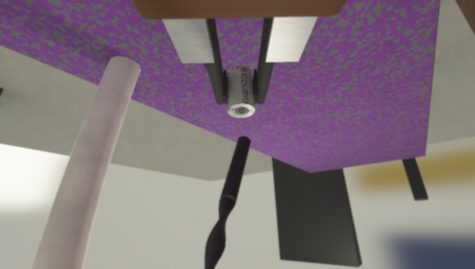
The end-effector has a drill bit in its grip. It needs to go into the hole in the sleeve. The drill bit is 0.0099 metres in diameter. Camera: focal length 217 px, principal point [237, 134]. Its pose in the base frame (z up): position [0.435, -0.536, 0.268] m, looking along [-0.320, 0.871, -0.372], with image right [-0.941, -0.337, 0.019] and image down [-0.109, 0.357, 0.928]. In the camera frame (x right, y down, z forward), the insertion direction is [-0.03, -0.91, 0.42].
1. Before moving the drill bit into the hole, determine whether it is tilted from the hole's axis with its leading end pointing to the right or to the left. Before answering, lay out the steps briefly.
Leading end at [244, 140]
50 mm back along its center line: [228, 199]
If it were straight, that would be at [248, 210]
The difference has a component of 18.6 px to the left
At about 1.62 px/mm, that's 18.6 / 1.62 = 11.5 mm
Its tail end leans asin(11.5 / 50) = 13° that way, so its leading end points to the right
=> right

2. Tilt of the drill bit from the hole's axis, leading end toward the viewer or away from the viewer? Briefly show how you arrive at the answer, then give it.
If it were straight, the drill bit would be seen about 67° from end-on
It's seen about 46° from end-on
Its tail end leans 67 - 46 = 21° toward the viewer, so its leading end points away from the viewer
=> away

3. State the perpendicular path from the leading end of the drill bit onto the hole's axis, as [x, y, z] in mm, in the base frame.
[2.1, -1.2, -0.1]

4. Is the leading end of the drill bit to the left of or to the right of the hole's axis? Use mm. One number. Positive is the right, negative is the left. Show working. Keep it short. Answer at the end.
Leading end at [244, 140], hole at [241, 111]
Gap along the axis ≈ 23.8 mm
Pushed straight in, it lands at [243, 112]
Its miss has a component of 1.9 px to the right
Scale that way ≈ 1.27 px/mm
Offset = 1.9 / 1.27 = 1.5 mm
=> 1.5

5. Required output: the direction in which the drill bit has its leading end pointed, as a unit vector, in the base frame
[-0.35, 0.29, -0.89]

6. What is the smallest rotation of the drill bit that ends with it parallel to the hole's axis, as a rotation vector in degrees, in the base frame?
[-15, -21, -1]

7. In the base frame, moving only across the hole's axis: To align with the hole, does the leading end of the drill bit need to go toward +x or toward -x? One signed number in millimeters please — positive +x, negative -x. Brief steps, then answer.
Move to the right ≈ -1.5 mm, along [-0.93, -0.38, -0.02]
Move away from the viewer ≈ -1.9 mm, along [-0.38, 0.92, 0.05]
x: -1.5 × -0.93 + -1.9 × -0.38 = 2.1 mm
=> 2.1
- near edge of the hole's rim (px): [241, 107]
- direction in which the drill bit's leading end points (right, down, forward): [0.22, -0.68, 0.70]
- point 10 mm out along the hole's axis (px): [241, 122]
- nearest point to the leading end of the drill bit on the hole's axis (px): [242, 139]
